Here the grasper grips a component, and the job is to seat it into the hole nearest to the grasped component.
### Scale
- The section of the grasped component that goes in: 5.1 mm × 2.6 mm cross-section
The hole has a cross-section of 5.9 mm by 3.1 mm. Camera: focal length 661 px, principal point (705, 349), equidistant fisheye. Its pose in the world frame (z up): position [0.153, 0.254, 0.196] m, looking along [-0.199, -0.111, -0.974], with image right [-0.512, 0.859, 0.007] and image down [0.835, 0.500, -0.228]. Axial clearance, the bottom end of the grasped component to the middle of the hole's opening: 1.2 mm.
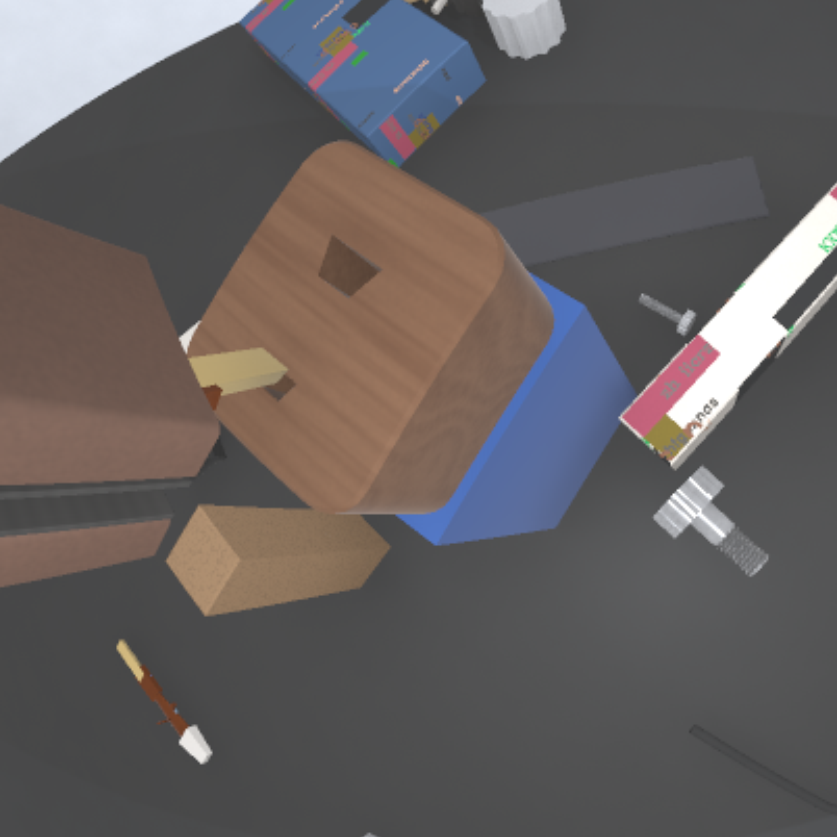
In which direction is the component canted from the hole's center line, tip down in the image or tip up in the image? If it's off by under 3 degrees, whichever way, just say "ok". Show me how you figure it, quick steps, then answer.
Tip at (272, 367)
10 mm back along its center line: (221, 376)
If it were straight, that would be at (223, 348)
The difference has a component of 27.5 px down in the image
At about 8.97 px/mm, that's 27.5 / 8.97 = 3.1 mm
Its tail end leans asin(3.1 / 10) = 18° that way, so its tip points up in the image
So: up
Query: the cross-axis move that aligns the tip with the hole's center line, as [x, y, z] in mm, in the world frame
[1.5, 0.7, 0.0]
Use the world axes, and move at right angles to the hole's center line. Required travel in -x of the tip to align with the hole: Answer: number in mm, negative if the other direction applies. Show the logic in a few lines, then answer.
Move down in the image ≈ 1.7 mm, along [0.96, 0.30, 0.00]
Move away from the camera ≈ -0.2 mm, along [0.30, -0.96, 0.00]
x: 1.7 × 0.96 + -0.2 × 0.3 = 1.6 mm
So: -1.6
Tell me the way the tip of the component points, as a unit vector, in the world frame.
[-0.28, -0.14, -0.95]
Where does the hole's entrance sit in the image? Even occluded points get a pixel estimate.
(274, 382)
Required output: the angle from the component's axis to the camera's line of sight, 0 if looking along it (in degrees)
39 degrees
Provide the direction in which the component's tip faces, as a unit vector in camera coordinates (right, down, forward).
[0.02, -0.08, 1.00]
